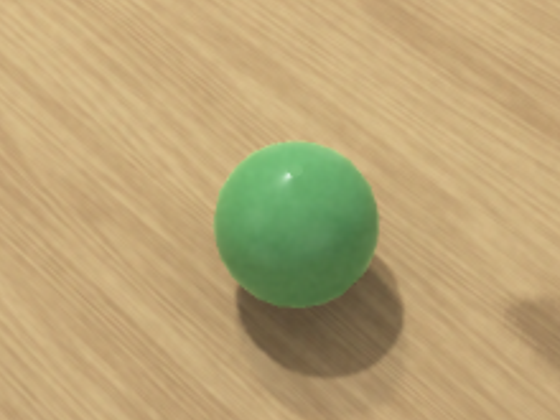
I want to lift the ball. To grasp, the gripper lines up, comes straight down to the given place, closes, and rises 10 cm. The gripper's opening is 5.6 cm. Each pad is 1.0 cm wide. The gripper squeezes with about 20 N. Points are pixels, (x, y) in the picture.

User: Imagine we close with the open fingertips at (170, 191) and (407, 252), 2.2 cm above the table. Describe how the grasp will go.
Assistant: It's held firmly, and lifts cleanly.
